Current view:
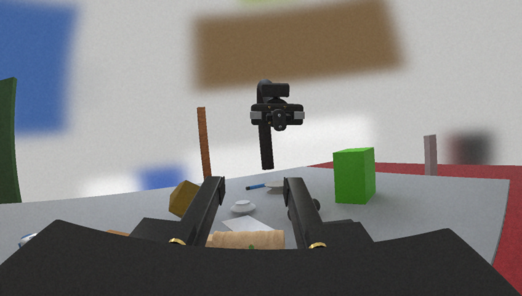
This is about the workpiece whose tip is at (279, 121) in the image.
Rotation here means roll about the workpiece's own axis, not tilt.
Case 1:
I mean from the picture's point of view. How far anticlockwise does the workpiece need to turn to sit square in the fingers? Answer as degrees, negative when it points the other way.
-5
